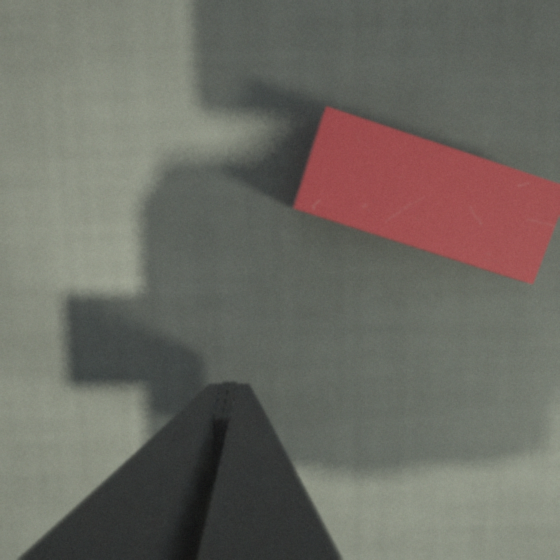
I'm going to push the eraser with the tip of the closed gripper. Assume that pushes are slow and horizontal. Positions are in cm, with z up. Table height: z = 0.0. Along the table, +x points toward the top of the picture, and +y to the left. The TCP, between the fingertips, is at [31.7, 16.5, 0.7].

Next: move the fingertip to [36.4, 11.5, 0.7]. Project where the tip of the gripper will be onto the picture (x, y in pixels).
[442, 219]

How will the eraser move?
It slides, and turns counterclockwise by about 15° (seen from above).
